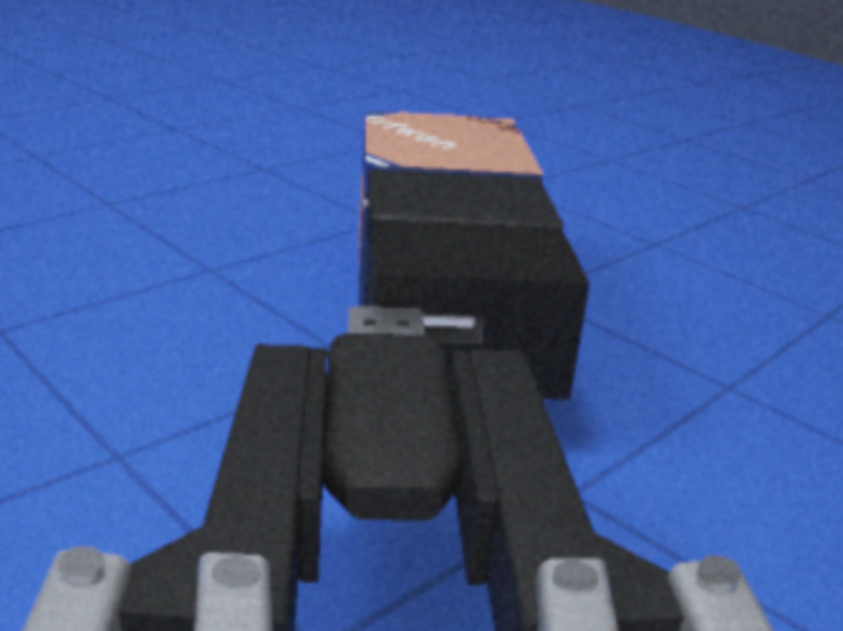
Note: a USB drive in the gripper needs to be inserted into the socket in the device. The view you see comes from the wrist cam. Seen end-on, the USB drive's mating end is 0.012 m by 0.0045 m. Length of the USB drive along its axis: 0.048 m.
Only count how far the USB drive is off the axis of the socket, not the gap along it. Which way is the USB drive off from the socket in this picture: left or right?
left

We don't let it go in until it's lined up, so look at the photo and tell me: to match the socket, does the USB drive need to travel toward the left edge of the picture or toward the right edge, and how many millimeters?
Toward the right edge, 10 mm

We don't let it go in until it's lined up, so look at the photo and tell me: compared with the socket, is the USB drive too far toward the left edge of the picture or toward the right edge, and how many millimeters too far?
Toward the left edge, 10 mm

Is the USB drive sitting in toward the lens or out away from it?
in

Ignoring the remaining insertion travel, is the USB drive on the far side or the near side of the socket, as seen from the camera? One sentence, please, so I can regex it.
It is on the near side.

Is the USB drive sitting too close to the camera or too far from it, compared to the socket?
Too close
